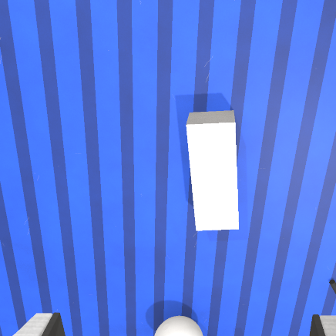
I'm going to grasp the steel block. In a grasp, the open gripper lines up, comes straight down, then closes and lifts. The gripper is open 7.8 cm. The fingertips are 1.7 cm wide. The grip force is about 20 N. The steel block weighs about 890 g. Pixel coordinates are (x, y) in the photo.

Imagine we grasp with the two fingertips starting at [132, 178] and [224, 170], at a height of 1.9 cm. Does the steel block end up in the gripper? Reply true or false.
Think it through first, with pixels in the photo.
Way in: a finger hits the steel block at [226, 168].
Answer: false
